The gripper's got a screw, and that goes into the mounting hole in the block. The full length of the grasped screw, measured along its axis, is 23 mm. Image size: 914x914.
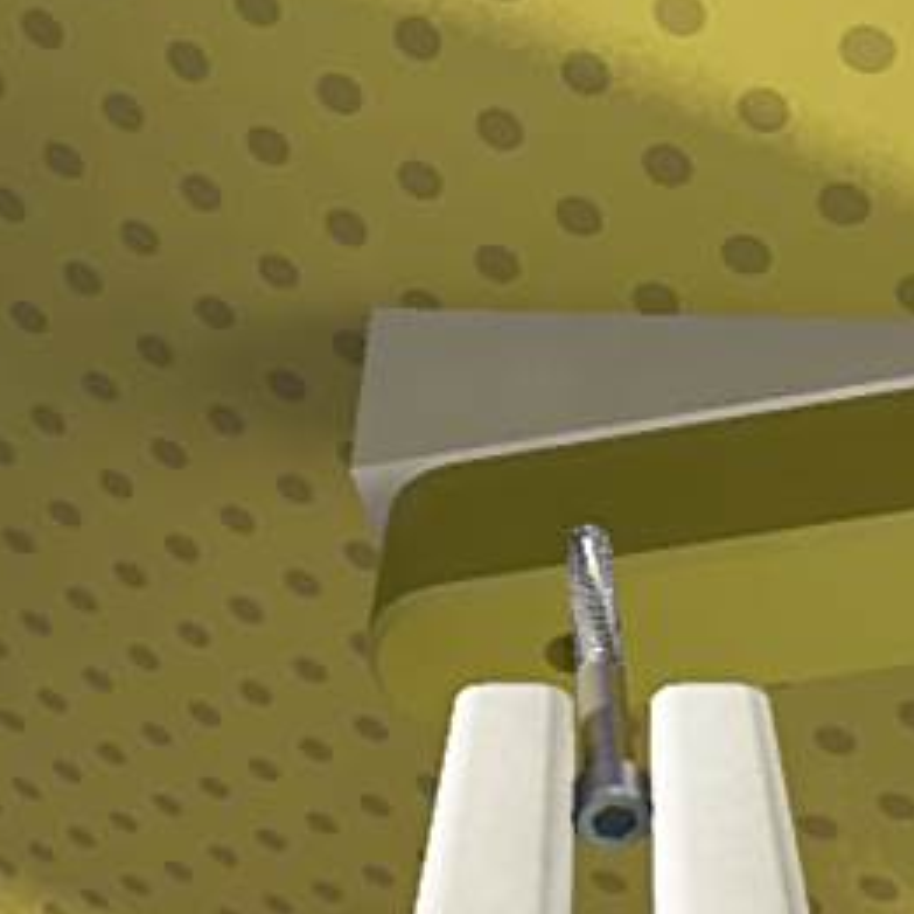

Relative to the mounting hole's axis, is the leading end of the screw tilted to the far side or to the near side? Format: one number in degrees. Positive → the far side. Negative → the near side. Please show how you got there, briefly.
If it were straight, the screw would be seen about 45° from end-on
It's seen about 40° from end-on
Its rear end leans 45 - 40 = 5° to the near side, so its leading end points to the far side
So: 5

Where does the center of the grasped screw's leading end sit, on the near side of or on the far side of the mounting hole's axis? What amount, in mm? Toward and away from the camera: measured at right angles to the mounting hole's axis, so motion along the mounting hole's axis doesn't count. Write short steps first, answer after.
Leading end at (588, 542), mounting hole at (571, 653)
Gap along the axis ≈ 14.8 mm
Pushed straight in, it lands at (590, 397)
Its miss has a component of 256.6 px to the near side
Scale that way ≈ 9.41 px/mm
Offset = 256.6 / 9.41 = 27.3 mm
So: 27.3 mm to the near side

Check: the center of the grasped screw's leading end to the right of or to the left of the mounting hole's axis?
Right
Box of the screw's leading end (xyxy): [565, 524, 610, 560]
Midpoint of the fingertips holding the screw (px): (612, 763)
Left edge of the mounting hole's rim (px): (544, 653)
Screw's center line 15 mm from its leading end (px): (604, 714)
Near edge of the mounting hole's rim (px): (572, 634)
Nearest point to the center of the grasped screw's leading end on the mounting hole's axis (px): (567, 813)
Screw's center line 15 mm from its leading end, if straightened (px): (584, 732)
